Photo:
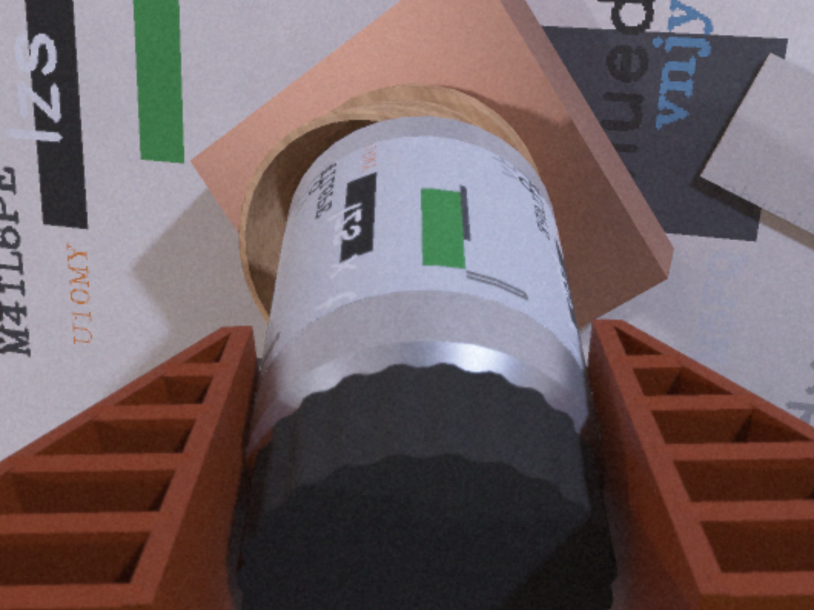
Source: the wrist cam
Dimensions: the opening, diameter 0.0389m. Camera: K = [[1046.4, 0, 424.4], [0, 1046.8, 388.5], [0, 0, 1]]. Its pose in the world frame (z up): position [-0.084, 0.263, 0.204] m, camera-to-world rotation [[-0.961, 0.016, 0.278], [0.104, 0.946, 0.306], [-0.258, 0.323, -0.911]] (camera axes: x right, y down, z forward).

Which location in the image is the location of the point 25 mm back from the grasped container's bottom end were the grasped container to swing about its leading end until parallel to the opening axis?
(365, 274)
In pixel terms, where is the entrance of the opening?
(364, 252)
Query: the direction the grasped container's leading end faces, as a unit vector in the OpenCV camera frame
[-0.01, -0.64, 0.77]
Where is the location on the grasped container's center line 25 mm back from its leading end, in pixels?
(422, 342)
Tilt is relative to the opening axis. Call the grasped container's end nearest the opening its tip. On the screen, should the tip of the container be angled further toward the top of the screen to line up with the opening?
No
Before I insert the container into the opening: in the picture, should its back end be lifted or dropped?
Lifted
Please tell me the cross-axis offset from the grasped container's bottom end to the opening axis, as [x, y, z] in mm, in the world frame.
[11.4, 3.7, 0.0]
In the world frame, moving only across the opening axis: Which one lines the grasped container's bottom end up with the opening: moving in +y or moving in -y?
+y
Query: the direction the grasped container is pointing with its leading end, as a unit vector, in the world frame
[0.22, -0.37, -0.91]
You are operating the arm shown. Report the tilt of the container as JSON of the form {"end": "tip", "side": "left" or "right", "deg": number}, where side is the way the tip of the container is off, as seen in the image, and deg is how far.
{"end": "tip", "side": "left", "deg": 15}
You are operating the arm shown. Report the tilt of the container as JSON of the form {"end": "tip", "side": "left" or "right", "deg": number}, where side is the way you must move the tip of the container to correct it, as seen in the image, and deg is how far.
{"end": "tip", "side": "right", "deg": 15}
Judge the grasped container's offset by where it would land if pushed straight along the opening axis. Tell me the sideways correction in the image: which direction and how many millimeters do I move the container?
Left, 10.9 mm
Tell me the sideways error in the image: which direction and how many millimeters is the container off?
Right, 10.9 mm
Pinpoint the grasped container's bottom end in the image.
(420, 234)
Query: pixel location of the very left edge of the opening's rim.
(245, 245)
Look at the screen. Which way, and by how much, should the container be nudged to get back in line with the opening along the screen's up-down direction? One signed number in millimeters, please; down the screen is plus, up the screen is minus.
+4.9 mm
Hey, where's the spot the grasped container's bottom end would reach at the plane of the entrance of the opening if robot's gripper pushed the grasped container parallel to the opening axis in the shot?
(435, 223)
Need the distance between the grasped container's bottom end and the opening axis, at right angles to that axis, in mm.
12.0
